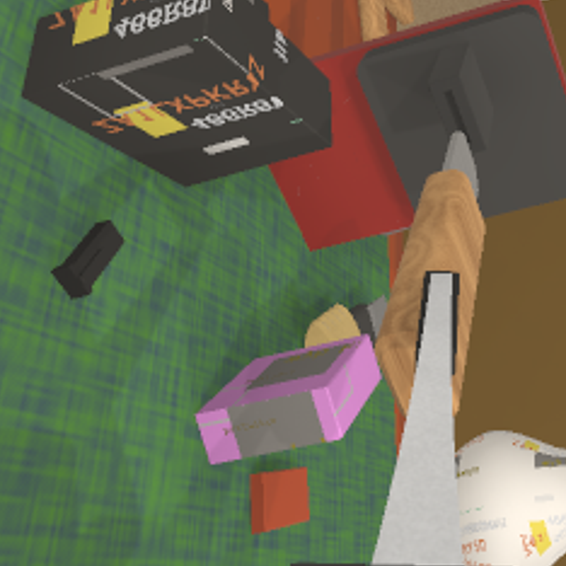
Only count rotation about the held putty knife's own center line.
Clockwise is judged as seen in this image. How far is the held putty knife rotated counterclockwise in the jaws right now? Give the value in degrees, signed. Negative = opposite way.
+19.6
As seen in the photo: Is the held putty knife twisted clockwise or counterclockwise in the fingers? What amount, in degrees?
Counterclockwise, 19.6°
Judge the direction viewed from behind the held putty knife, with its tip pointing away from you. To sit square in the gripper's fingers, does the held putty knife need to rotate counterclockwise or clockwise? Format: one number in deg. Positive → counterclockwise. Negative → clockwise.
-19.6
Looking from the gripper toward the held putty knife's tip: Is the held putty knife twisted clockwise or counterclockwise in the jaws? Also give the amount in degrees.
Counterclockwise, 19.6°
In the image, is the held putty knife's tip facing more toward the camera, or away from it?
Away
